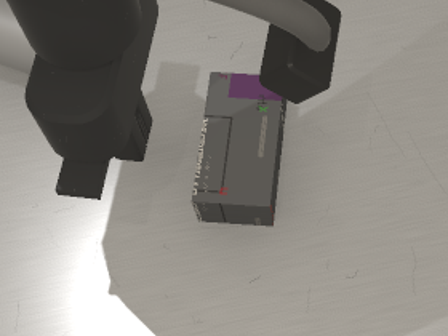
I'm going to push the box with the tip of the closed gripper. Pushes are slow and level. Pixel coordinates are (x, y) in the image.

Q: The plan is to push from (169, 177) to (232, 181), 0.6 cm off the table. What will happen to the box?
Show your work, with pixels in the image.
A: In the image, it goes mostly right.
The center of mass is at (241, 148). Projected to the push's height, it's at (242, 154).
The push's line passes below the center of mass.
Pushing right, below the center of mass, turns it counterclockwise.
Answer: It slides, and turns counterclockwise by about 20° (seen from above).
